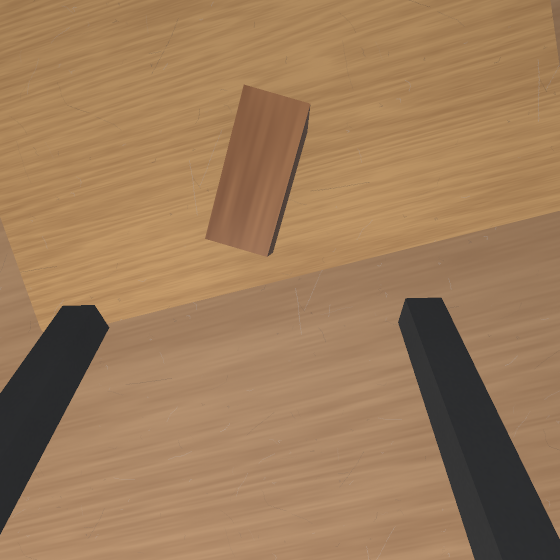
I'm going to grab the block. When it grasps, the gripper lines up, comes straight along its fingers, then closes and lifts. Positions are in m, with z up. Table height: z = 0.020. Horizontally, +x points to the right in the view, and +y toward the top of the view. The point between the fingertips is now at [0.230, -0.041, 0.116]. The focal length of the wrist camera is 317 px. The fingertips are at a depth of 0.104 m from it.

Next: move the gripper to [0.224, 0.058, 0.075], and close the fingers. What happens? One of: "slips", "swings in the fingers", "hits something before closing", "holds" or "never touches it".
never touches it
